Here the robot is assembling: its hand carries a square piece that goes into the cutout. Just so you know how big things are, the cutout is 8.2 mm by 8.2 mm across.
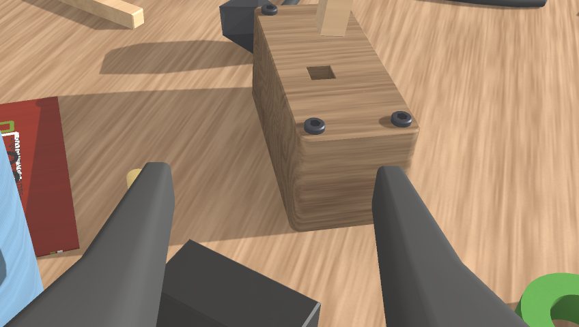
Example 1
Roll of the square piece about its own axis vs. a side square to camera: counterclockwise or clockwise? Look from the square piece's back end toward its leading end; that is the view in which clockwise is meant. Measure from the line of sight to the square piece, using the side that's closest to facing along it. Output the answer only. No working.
Counterclockwise
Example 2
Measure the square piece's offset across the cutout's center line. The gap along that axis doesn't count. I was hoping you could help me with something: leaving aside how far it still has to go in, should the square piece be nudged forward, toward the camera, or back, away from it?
back
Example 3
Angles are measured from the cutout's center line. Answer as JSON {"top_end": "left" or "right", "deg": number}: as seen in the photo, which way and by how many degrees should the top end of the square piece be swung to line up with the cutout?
{"top_end": "left", "deg": 5.6}
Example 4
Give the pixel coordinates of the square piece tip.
(328, 30)
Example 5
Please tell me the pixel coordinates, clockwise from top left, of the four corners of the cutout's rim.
(306, 66), (329, 65), (335, 78), (311, 79)
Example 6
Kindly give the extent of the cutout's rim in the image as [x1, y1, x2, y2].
[306, 65, 335, 79]
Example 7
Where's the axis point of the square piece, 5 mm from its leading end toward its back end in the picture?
(332, 16)
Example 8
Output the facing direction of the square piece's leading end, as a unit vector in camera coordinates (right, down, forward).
[-0.16, 0.75, 0.64]
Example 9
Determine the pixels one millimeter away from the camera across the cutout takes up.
1.6
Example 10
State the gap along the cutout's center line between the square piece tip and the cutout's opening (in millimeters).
17.3 mm
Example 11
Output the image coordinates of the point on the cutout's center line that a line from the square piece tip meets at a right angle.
(325, 26)
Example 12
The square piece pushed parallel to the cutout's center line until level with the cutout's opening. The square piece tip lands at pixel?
(323, 76)
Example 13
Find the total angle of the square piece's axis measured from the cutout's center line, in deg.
5.6 degrees
